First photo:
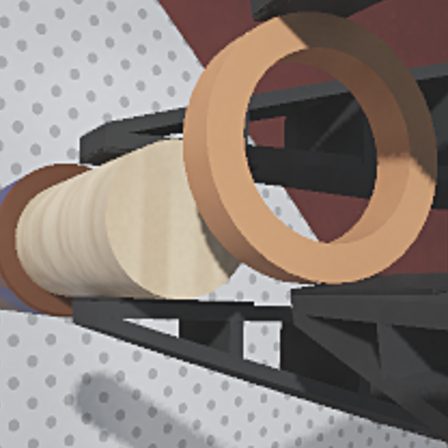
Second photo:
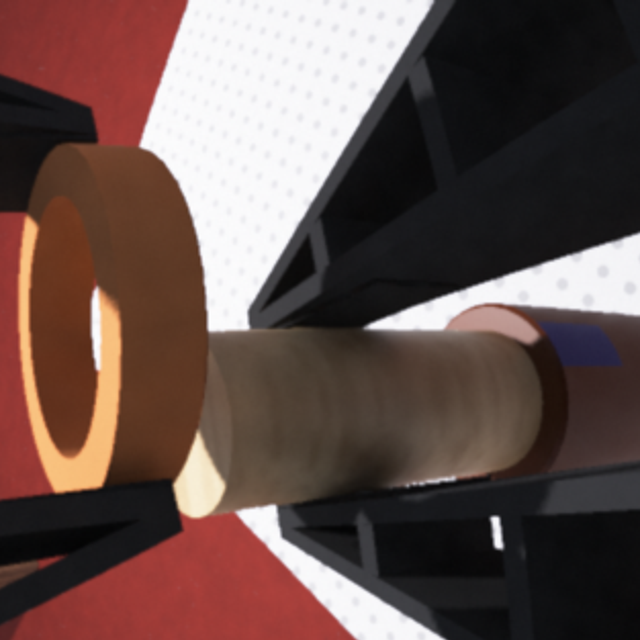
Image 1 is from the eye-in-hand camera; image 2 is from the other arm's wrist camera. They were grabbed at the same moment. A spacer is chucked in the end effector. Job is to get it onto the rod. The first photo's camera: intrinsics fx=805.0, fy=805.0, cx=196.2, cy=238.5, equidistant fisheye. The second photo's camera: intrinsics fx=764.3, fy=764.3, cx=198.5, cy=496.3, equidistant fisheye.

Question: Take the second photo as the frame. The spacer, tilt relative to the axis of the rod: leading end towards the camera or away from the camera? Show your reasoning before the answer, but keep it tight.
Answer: If it were straight, the spacer would be seen about 67° from end-on
It's seen about 69° from end-on
Its rear end leans 69 - 67 = 2° away from the camera, so its leading end points towards the camera
So: towards

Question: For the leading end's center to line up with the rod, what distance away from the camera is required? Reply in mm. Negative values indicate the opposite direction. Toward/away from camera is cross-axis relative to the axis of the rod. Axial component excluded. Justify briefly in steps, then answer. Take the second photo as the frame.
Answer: The second photo: leading end at (131, 324), rod at (185, 424)
The first photo: leading end at (301, 153), rod at (181, 218)
Let g be the gap along the axis, d the offset away from the second photo's camera, and s the offset downward in the second photo
s ≈ -9.4 mm
In the second photo it looks 3.7 mm out along the axis: 0.9 g + 0.44 d + 0.03 s = 3.7
In the first photo it looks 14.7 mm out along the axis: 0.43 g - 0.82 d - 0.38 s = 14.7
Solving: g = 8.8 mm, d = -9.0 mm
So: +9.0
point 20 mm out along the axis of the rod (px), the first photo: (271, 201)
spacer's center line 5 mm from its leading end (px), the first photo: (325, 146)
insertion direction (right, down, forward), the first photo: [-0.44, 0.06, 0.90]
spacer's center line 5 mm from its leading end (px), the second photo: (73, 327)
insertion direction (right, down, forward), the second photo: [0.89, -0.12, 0.45]
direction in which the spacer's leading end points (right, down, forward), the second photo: [0.90, -0.12, 0.41]
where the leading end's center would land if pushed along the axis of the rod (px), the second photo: (224, 322)
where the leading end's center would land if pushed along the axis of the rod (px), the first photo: (262, 163)
